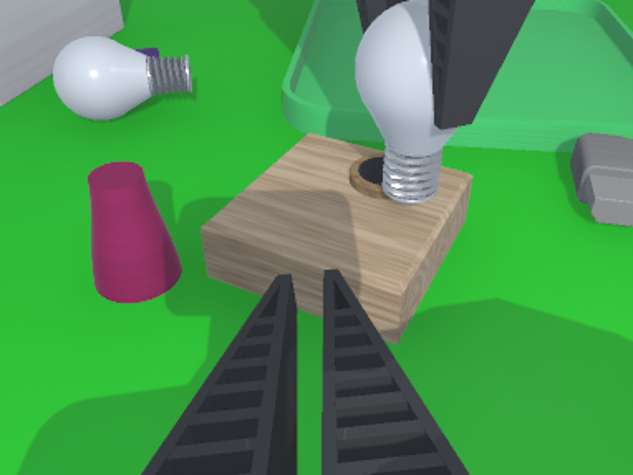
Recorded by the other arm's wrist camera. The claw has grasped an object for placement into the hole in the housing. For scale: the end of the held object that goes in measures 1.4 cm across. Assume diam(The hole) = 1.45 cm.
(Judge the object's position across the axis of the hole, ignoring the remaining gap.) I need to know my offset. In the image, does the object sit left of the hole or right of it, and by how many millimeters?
Right of it, 6.6 mm
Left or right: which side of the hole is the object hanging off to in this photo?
right
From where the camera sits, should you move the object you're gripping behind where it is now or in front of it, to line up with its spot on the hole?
Behind
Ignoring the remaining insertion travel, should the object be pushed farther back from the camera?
Yes.
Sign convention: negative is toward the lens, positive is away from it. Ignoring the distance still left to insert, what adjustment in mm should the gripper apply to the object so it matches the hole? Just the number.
11.8
